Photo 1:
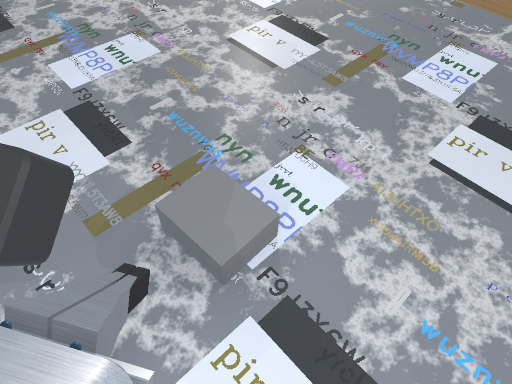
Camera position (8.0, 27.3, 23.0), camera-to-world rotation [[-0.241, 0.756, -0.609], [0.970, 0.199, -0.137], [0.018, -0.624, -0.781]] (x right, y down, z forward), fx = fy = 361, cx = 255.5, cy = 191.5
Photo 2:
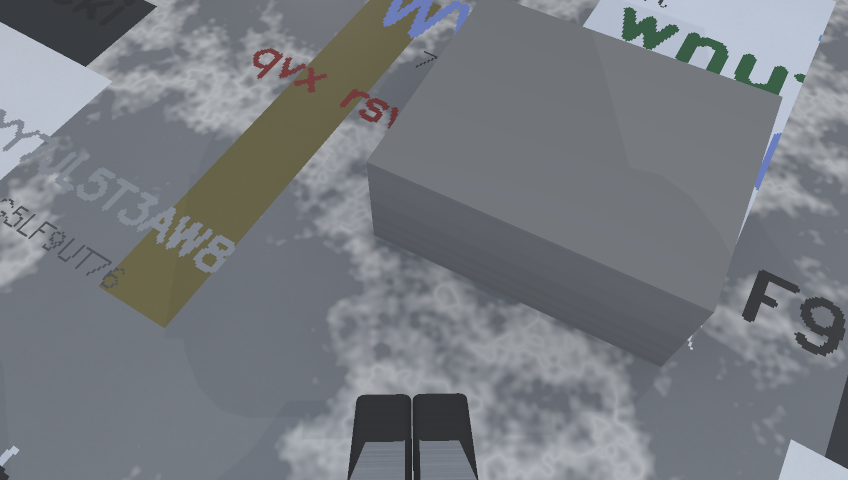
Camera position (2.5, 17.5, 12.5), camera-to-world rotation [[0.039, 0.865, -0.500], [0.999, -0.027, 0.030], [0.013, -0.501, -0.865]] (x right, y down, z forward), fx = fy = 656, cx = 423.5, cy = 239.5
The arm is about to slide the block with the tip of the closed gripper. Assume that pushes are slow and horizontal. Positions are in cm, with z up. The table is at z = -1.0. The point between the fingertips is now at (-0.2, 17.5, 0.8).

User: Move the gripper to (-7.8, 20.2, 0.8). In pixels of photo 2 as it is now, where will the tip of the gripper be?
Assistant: (516, 105)

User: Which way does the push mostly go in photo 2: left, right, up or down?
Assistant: up

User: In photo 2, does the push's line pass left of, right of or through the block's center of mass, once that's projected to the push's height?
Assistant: Left of it

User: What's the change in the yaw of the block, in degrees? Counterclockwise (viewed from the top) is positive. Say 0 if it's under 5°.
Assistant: -36
